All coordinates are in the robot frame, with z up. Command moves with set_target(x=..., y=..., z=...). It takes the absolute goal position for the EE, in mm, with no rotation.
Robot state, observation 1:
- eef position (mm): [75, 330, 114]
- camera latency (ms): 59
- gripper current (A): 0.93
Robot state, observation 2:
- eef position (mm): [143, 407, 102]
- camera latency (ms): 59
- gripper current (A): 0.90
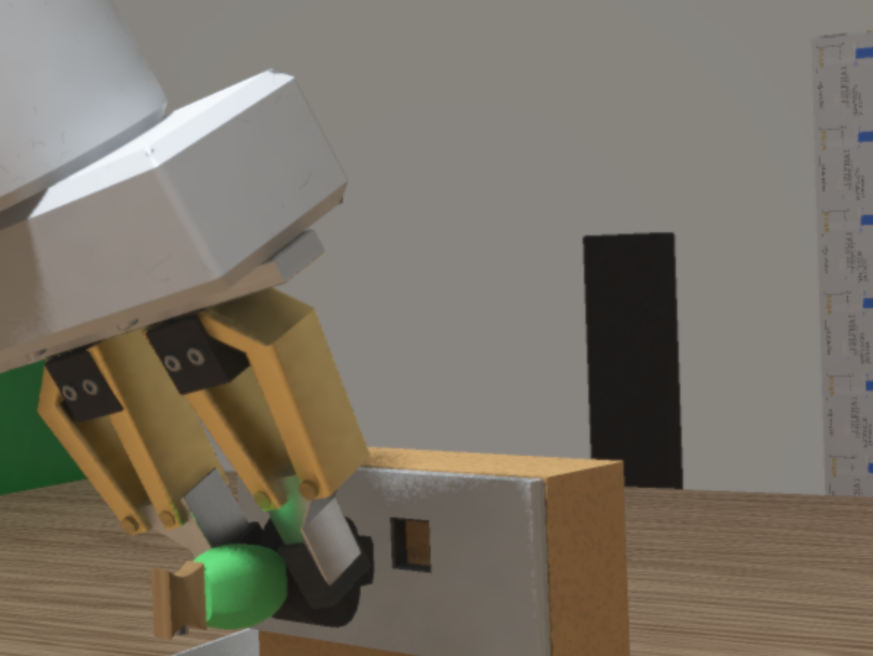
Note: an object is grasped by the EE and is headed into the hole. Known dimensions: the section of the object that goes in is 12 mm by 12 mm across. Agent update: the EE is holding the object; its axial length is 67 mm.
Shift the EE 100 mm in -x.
set_target(x=43, y=407, z=102)
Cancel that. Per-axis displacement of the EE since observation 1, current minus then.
[68, 77, -12]
